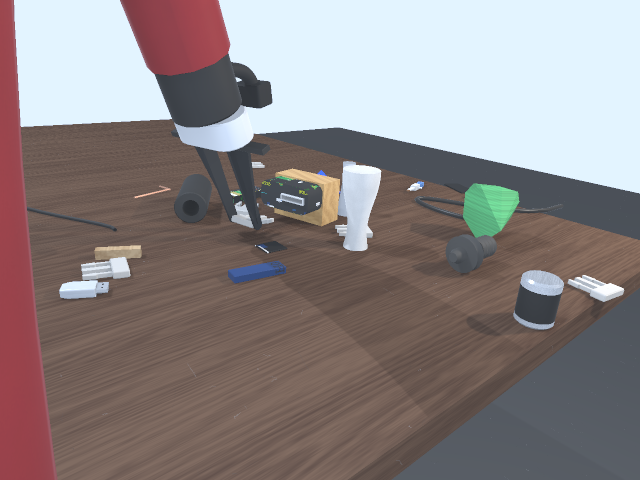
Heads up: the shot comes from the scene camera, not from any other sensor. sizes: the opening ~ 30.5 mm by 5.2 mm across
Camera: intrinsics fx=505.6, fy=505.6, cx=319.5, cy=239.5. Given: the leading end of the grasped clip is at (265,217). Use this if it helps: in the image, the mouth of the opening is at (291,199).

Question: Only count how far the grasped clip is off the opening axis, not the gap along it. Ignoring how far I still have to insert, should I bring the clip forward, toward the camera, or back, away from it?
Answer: I should bring it forward.

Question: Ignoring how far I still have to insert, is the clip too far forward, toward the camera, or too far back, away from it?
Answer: It's too far back.
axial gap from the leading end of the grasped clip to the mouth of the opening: 24.0 mm
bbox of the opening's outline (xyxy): [281, 194, 302, 204]
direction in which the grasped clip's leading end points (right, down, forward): [0.58, -0.16, 0.80]
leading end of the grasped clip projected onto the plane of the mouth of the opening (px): (278,213)
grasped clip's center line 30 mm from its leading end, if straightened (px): (247,223)

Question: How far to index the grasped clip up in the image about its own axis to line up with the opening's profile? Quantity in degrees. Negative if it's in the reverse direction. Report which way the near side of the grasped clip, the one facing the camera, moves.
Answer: 0

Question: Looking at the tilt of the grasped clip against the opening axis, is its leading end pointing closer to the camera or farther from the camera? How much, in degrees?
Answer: farther, 2°

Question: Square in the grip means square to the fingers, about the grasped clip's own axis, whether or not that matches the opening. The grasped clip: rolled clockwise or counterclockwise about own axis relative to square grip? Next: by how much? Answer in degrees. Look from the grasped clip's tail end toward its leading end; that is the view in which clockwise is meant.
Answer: 0°
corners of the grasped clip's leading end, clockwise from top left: (257,213), (274,218), (273,222), (256,216)

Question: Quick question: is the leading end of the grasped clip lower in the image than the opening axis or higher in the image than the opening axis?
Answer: lower

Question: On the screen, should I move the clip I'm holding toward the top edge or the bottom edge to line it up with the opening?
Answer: top
